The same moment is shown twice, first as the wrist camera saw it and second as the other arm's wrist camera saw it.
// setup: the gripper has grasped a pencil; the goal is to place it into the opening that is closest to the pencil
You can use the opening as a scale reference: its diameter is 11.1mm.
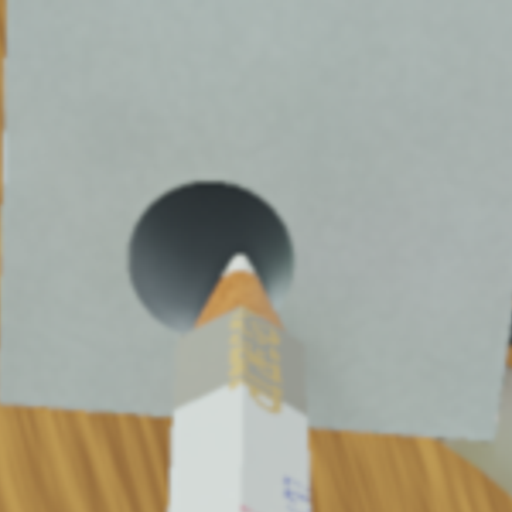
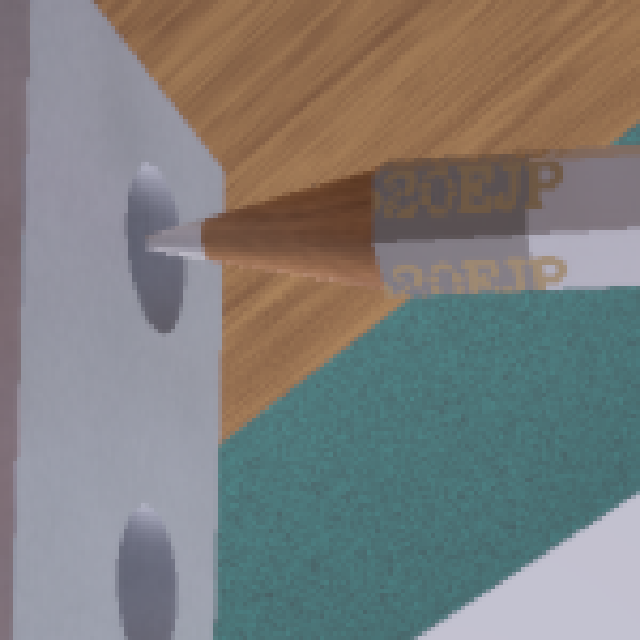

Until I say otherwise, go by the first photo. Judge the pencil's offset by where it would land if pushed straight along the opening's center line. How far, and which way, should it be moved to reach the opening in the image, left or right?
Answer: 1.9 mm left
